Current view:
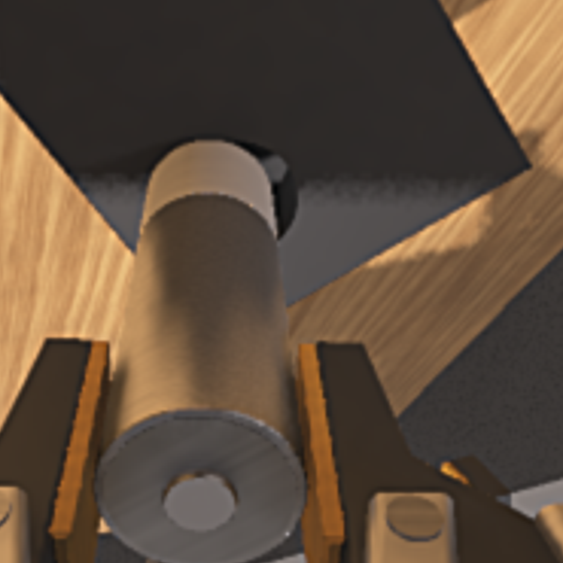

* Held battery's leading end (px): [209, 198]
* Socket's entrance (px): [234, 201]
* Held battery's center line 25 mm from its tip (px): [207, 270]
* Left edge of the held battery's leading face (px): [147, 198]
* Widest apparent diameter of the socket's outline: 127 px
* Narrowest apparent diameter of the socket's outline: 116 px
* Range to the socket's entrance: 14.9 cm
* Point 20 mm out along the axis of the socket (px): [236, 255]
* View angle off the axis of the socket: 24.4°
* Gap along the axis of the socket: 3.9 mm
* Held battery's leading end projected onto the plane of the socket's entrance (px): [209, 189]
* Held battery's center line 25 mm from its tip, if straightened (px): [207, 270]

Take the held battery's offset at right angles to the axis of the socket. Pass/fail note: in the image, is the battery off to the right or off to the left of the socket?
Off to the left

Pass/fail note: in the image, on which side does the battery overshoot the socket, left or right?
Left

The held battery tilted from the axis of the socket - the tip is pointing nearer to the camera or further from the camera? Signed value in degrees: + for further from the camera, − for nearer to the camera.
0.0

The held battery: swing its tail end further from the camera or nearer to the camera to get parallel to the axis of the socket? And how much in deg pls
0.0°

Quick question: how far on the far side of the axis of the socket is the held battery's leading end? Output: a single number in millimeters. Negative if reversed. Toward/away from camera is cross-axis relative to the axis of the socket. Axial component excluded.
-2.3
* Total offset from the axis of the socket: 4.9 mm
